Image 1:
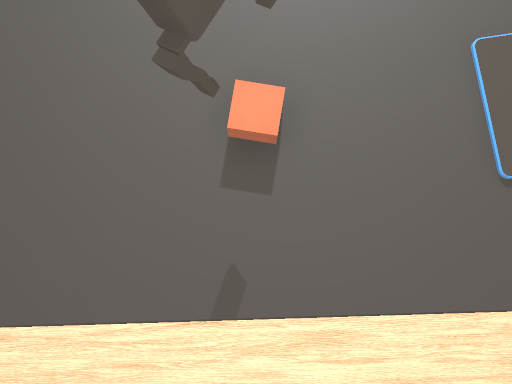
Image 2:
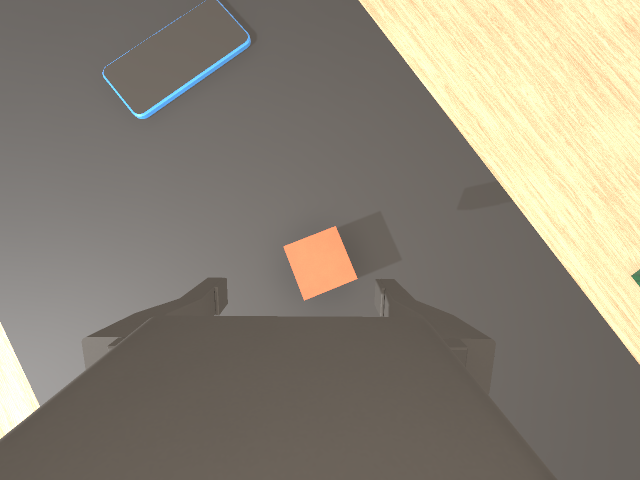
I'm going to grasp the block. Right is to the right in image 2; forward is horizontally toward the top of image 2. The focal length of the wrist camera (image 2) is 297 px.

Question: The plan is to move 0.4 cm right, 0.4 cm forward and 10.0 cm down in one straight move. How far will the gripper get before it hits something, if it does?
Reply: All the way

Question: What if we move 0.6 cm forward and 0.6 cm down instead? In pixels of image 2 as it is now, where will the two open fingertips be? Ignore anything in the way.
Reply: (231, 279) and (372, 280)

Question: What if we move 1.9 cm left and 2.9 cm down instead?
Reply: (210, 290) and (337, 291)

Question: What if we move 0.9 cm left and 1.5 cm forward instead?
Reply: (211, 263) and (357, 264)

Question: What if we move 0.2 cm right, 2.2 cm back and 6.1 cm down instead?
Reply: (252, 319) and (362, 320)

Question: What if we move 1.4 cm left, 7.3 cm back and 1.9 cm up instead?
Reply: (174, 457) and (356, 457)

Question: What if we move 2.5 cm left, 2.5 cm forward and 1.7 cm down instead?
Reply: (197, 250) and (328, 251)

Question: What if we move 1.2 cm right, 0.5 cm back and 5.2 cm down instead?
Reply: (264, 296) and (376, 297)

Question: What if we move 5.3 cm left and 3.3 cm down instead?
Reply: (161, 290) and (284, 291)
